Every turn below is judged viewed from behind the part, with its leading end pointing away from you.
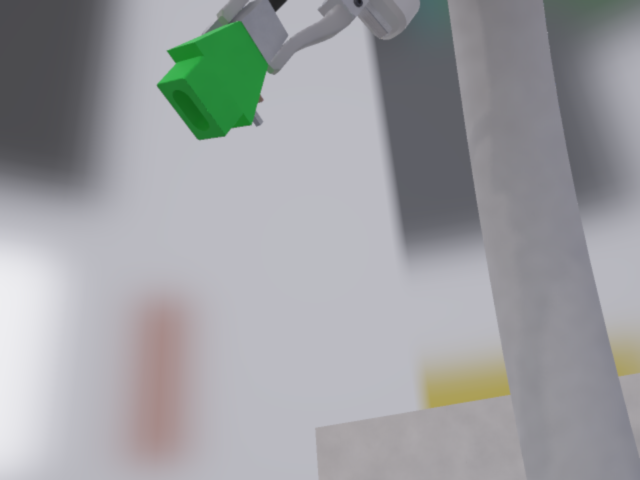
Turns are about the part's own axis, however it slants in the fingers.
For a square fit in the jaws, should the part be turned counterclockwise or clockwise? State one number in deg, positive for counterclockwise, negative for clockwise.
-18
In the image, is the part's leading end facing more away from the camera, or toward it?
toward
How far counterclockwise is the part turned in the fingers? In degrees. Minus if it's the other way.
18
